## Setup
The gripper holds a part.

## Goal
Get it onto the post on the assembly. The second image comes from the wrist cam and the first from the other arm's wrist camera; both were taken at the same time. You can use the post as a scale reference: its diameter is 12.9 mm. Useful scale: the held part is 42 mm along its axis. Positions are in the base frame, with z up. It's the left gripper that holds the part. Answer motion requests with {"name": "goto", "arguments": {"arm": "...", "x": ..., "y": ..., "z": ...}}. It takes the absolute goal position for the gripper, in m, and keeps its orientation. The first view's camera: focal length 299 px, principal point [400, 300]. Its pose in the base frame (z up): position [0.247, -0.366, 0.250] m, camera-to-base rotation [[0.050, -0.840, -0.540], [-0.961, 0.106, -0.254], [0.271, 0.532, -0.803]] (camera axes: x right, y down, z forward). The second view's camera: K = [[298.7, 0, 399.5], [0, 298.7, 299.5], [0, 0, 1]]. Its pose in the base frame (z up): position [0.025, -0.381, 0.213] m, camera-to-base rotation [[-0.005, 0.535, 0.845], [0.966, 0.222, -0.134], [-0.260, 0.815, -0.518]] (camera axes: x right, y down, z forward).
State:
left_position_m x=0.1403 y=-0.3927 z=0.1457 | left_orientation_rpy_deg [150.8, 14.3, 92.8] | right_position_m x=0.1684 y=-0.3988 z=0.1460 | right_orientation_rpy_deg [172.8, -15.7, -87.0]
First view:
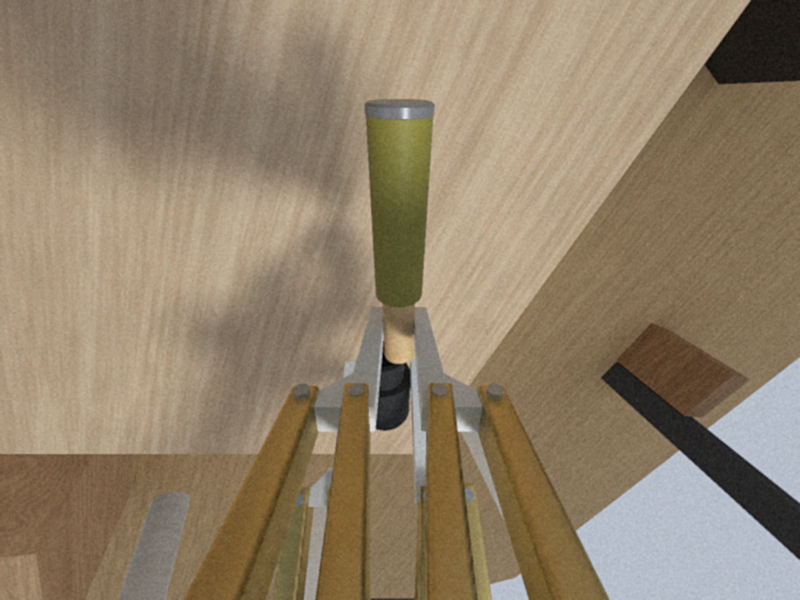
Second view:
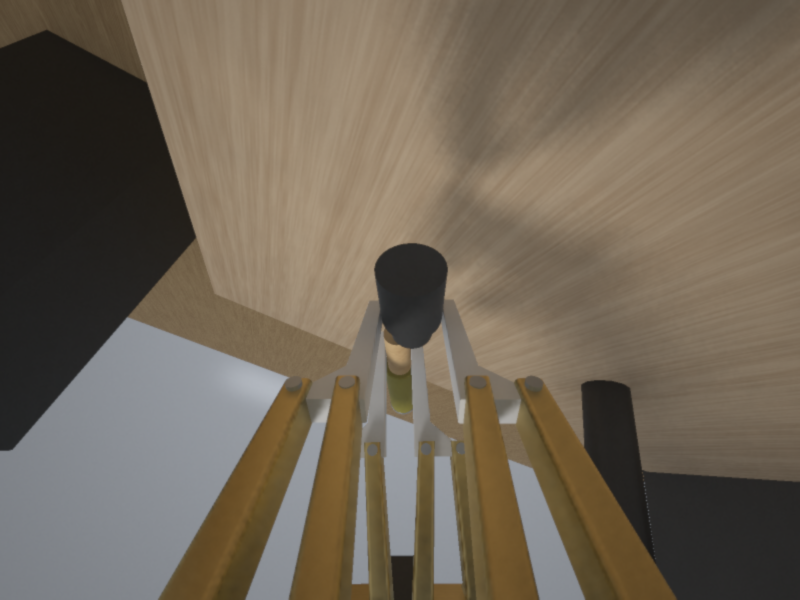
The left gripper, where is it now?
x=0.1403 y=-0.3927 z=0.1457

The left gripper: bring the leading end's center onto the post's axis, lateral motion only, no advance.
{"name": "goto", "arguments": {"arm": "left", "x": 0.1406, "y": -0.3996, "z": 0.1475}}
